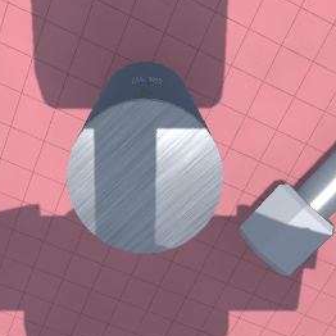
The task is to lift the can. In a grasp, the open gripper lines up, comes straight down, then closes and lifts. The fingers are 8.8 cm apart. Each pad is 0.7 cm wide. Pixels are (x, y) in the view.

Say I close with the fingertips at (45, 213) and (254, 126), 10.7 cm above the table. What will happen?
It's held firmly, and lifts cleanly.
